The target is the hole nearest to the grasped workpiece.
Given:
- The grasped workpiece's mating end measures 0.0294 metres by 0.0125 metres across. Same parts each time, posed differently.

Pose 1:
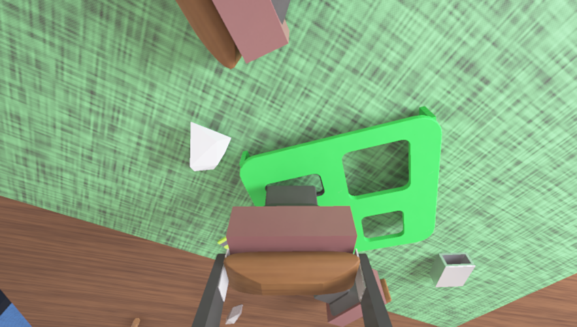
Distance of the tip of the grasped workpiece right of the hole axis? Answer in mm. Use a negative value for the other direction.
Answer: -2.3
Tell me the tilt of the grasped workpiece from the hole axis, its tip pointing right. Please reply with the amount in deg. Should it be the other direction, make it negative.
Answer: -1
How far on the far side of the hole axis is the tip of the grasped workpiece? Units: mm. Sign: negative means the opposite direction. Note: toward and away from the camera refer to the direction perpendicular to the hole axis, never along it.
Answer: 0.5
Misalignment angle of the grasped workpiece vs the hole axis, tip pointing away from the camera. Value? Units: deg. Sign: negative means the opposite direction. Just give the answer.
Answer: 1

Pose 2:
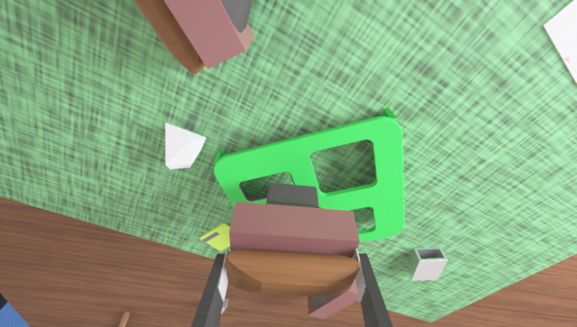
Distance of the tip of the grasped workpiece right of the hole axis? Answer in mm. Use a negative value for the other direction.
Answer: 15.4
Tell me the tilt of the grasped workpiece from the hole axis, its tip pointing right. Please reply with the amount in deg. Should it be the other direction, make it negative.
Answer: 0
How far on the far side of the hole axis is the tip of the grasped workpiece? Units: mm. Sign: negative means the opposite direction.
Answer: -5.2
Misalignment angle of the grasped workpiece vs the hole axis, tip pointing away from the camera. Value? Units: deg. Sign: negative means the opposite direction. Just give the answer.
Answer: 0

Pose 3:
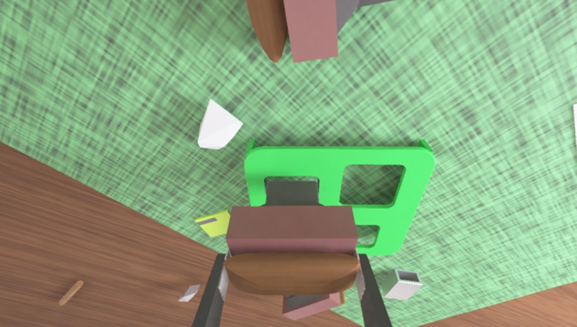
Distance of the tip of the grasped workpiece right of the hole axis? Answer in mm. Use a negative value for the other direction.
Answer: 0.5
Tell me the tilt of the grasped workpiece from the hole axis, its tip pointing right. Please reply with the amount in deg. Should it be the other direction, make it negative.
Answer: -2
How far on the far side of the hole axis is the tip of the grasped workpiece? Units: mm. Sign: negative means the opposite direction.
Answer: -6.8
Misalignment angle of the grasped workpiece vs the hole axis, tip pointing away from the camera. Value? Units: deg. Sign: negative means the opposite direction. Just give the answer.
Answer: -3

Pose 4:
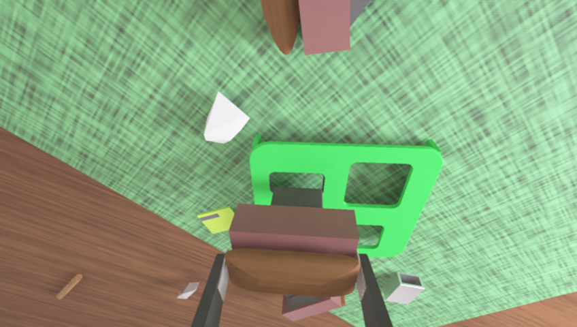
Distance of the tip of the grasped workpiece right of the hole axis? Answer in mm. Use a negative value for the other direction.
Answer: 1.2
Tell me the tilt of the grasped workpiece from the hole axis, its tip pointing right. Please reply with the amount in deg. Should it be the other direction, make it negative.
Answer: 1
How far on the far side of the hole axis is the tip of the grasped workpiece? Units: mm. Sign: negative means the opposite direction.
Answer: 1.7
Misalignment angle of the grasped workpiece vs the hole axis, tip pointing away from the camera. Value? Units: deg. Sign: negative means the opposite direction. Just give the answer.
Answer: 3

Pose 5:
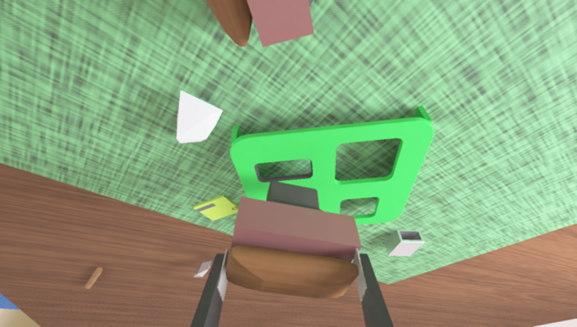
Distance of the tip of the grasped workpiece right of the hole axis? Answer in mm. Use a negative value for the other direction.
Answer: 4.4
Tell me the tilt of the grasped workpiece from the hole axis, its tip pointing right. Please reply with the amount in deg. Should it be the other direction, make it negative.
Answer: 2
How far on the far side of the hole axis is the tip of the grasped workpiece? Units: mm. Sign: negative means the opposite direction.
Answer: 7.3
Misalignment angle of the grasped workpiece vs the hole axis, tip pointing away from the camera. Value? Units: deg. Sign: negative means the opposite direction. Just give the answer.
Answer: 11

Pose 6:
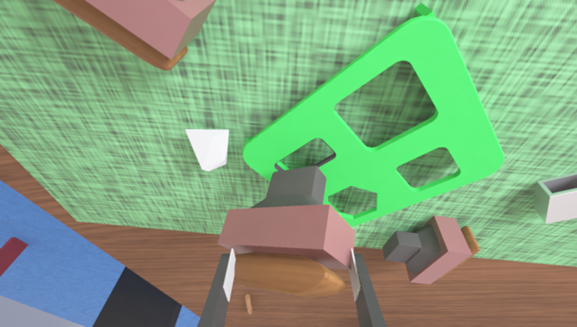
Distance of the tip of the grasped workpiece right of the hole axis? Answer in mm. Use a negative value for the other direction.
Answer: -2.5
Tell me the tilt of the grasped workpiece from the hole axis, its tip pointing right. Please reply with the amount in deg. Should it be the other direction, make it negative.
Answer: 7
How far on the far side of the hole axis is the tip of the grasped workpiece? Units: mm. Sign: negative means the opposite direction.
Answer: 2.6
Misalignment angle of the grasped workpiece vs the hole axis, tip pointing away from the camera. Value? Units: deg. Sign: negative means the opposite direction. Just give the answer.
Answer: -14

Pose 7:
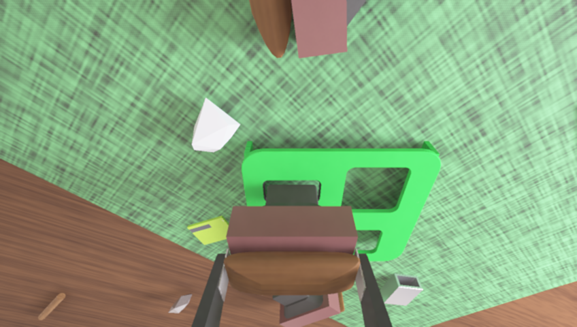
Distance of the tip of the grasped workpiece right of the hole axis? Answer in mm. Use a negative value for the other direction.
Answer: 0.0
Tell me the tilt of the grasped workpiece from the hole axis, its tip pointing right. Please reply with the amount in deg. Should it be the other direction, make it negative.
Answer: 0
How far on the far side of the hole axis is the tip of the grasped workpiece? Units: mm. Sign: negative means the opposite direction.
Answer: 0.0
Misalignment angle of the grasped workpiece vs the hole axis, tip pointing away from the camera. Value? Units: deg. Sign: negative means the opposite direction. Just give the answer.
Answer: 0

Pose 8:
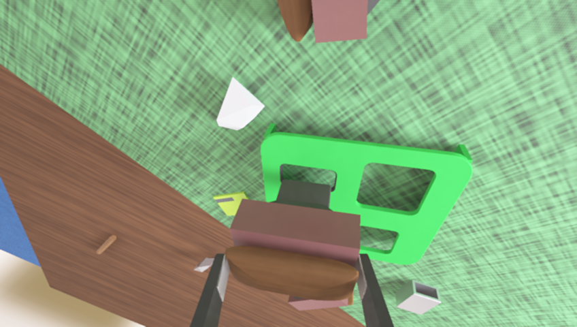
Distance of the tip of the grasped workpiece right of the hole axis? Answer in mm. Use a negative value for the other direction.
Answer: 0.9
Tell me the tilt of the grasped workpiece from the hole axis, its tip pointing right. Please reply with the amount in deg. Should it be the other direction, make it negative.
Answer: -2
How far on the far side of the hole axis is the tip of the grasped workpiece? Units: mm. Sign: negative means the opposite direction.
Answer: 2.3
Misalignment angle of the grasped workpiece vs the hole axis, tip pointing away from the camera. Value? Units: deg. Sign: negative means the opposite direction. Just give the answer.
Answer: 0
